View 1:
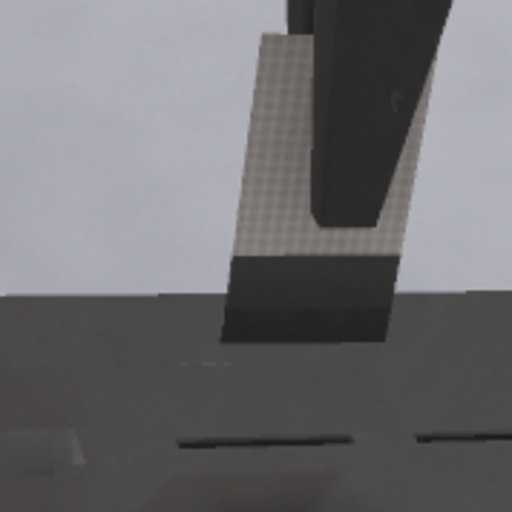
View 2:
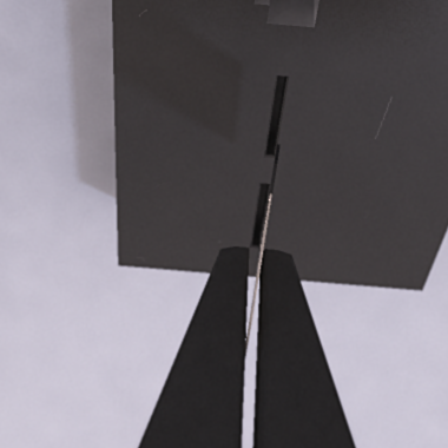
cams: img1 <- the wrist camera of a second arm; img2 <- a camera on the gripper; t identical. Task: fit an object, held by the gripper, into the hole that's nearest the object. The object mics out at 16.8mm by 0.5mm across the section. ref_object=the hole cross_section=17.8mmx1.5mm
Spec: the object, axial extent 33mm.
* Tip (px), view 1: [303, 342]
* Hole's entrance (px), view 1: [265, 441]
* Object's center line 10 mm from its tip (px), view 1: [317, 254]
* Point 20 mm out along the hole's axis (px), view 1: [286, 261]
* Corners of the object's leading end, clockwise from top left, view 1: [222, 341], [381, 339], [382, 342], [223, 344]
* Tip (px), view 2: [272, 181]
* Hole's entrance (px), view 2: [275, 118]
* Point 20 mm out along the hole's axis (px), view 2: [273, 213]
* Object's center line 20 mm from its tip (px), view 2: [256, 282]
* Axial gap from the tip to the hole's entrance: 11.2 mm
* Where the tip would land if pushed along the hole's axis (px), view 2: [273, 130]
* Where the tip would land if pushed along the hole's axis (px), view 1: [291, 440]
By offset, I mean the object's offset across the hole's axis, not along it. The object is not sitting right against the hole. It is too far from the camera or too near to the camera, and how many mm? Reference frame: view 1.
Too far from the camera, by 0.8 mm.
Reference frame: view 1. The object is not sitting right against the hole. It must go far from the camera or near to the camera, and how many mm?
Near to the camera, by 0.8 mm.
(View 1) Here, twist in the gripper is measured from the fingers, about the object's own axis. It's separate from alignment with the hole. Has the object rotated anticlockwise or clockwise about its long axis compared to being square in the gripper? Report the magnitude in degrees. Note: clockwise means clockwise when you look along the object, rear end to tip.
0°
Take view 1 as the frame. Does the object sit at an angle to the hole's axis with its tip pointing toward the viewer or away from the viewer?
Away
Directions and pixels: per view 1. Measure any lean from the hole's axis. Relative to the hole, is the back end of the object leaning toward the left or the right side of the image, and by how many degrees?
Toward the right side, 2 degrees
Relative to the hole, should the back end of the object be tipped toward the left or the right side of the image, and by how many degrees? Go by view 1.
Toward the left side, 2 degrees
